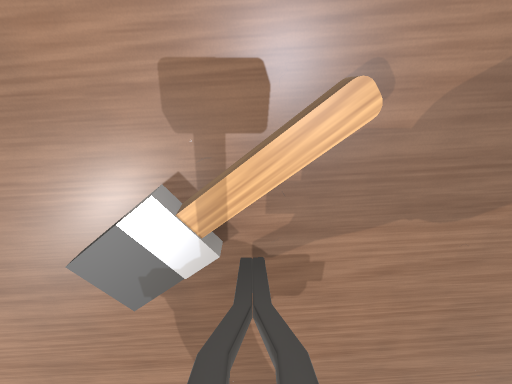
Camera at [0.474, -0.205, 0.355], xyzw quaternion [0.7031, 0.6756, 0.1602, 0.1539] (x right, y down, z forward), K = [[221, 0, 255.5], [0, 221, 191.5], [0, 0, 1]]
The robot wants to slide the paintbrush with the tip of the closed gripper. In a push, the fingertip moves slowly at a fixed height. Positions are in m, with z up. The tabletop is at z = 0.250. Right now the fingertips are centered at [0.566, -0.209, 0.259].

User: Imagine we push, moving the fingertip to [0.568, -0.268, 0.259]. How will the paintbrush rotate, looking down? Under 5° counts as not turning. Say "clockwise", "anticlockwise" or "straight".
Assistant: clockwise

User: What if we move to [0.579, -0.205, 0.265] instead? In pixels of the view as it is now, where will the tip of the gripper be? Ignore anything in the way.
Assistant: [261, 290]

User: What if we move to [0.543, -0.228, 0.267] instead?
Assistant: [213, 243]

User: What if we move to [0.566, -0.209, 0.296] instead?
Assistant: [252, 329]
